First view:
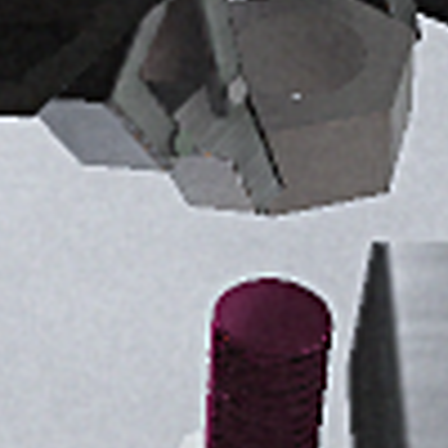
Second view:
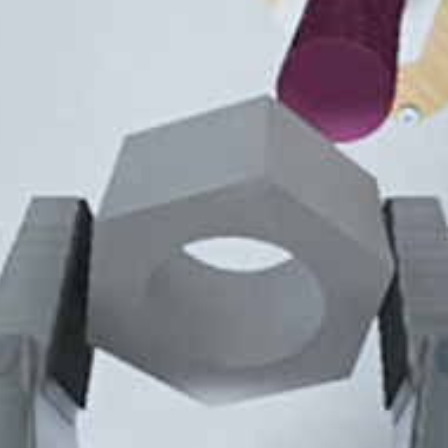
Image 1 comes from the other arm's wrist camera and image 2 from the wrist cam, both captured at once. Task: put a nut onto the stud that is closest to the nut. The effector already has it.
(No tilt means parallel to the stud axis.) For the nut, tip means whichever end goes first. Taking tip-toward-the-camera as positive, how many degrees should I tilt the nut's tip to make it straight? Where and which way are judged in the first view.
9 degrees
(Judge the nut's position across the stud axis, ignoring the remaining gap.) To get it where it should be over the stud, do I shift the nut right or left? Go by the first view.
left
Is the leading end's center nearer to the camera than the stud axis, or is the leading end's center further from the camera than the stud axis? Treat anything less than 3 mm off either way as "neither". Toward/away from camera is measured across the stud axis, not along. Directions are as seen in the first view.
Further
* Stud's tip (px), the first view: x=272, y=312
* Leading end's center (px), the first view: x=298, y=138
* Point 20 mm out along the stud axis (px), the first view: x=280, y=228
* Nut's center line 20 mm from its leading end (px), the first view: x=298, y=55
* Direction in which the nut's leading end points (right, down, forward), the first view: [0.05, 0.73, 0.68]
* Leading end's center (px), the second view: x=241, y=213
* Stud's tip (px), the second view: x=333, y=95
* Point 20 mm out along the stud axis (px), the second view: x=319, y=154
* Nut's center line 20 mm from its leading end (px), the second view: x=233, y=305
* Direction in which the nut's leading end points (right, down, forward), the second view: [0.00, -0.56, 0.83]
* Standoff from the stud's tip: 33.1 mm
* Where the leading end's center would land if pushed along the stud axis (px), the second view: x=279, y=107
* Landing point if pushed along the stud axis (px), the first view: x=285, y=278
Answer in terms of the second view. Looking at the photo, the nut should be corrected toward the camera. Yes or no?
Yes
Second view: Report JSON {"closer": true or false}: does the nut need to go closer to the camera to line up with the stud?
{"closer": true}
